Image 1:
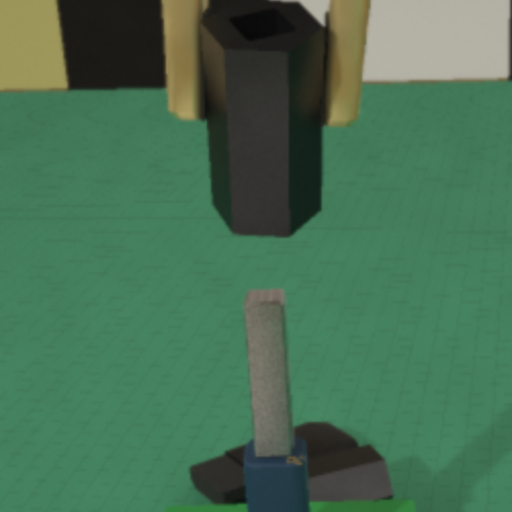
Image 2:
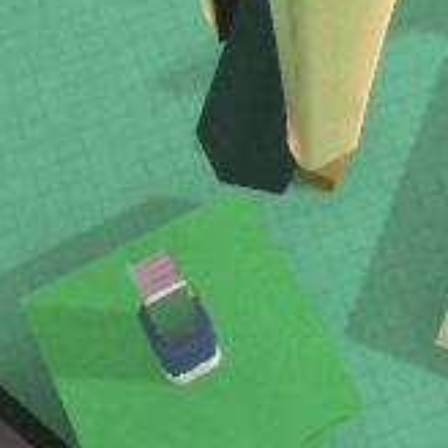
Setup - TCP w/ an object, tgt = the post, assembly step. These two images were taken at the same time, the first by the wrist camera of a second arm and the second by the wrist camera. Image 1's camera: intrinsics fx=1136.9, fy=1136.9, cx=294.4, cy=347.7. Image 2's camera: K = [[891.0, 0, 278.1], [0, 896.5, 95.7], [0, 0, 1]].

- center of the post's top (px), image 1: (264, 295)
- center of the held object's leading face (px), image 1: (266, 208)
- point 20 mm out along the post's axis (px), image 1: (258, 214)
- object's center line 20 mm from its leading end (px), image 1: (264, 124)
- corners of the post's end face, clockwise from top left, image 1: (248, 290), (281, 288), (279, 300), (246, 301)
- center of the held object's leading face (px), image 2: (254, 145)
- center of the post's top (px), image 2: (155, 273)
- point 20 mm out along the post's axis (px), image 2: (143, 243)
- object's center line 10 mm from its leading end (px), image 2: (269, 112)
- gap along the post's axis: 28.6 mm
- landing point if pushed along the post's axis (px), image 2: (256, 199)
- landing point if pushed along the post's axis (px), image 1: (275, 335)

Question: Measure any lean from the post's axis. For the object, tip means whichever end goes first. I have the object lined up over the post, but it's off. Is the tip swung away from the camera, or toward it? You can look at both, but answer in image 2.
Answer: Toward the camera.

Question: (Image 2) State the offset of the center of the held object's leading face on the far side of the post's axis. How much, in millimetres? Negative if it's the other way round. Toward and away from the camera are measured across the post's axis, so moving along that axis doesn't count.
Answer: 11.0

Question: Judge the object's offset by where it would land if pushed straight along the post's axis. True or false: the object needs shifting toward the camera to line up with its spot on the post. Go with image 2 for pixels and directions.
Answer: True

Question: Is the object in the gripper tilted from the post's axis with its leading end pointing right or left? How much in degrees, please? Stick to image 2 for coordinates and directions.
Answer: 18 deg left

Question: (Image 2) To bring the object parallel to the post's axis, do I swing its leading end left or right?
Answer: right

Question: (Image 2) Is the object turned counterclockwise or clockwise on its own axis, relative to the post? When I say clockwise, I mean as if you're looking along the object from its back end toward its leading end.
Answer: counterclockwise

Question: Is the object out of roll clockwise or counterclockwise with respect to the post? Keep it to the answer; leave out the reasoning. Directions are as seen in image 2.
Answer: counterclockwise

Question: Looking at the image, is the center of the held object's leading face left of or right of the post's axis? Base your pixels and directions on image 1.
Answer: right

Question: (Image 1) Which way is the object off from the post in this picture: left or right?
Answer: right
